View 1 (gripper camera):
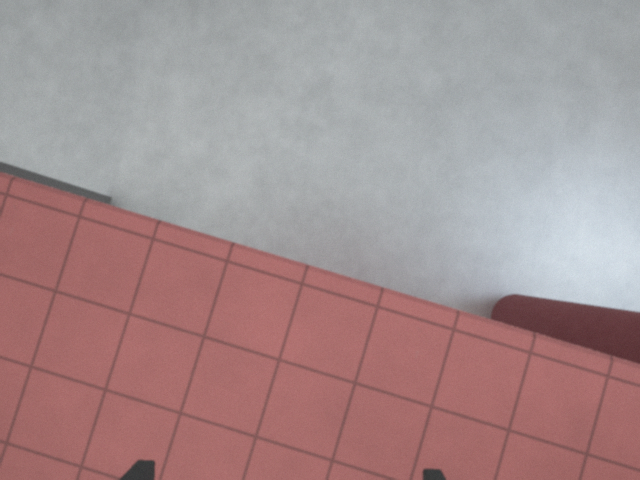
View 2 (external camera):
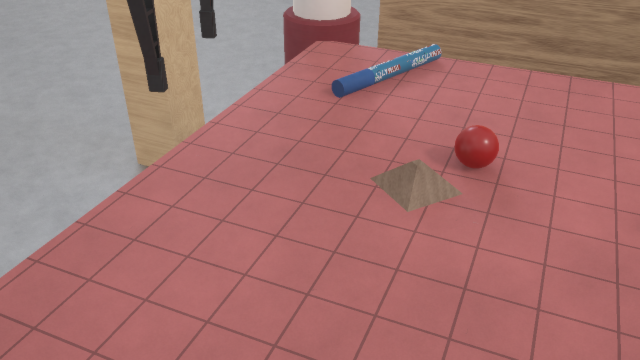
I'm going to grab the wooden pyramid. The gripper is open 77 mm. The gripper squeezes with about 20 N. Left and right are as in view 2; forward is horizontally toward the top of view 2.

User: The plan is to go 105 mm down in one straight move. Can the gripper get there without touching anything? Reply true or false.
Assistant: false
